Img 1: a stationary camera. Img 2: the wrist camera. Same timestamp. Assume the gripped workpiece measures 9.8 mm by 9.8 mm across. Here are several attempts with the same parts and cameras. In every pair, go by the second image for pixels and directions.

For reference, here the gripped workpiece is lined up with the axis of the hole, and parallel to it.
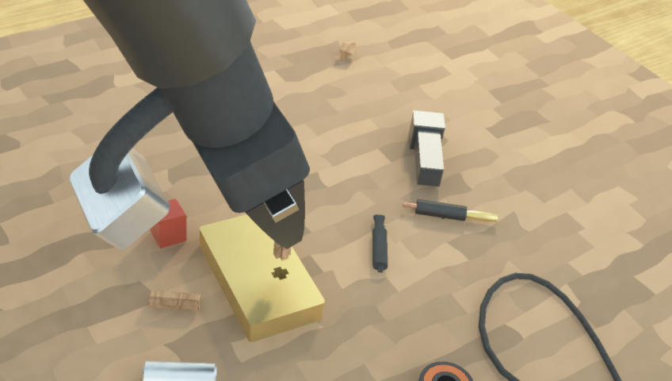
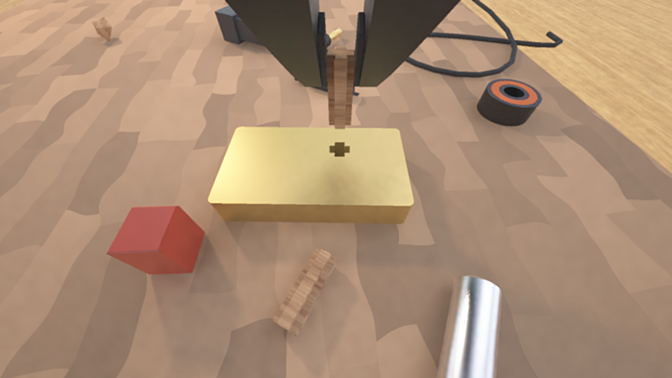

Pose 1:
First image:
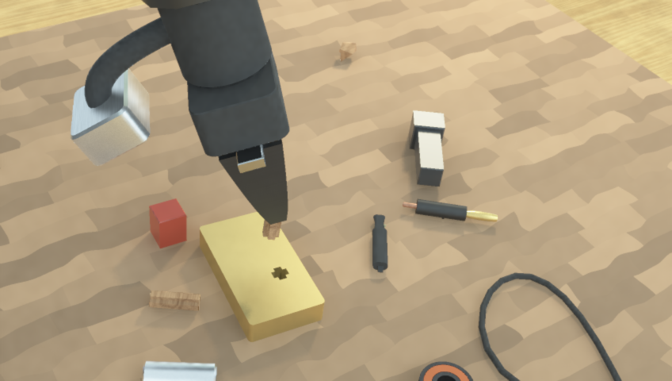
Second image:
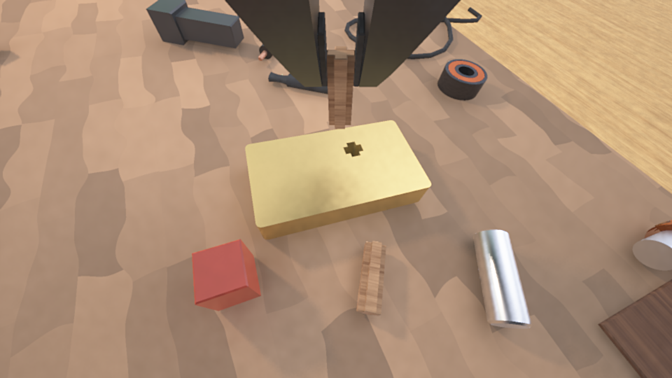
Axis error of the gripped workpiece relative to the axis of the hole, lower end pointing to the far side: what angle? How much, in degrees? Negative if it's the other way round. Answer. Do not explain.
-4

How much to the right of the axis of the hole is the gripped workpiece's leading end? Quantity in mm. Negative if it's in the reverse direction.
-8.6

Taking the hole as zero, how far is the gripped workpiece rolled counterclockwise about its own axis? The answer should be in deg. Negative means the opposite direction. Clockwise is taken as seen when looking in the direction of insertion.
-18

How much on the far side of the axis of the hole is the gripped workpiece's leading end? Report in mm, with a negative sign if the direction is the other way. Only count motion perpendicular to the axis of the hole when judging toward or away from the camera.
-7.6

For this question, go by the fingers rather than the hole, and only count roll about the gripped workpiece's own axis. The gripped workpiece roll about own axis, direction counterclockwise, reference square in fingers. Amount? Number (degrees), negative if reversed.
0
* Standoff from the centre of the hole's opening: 24.7 mm
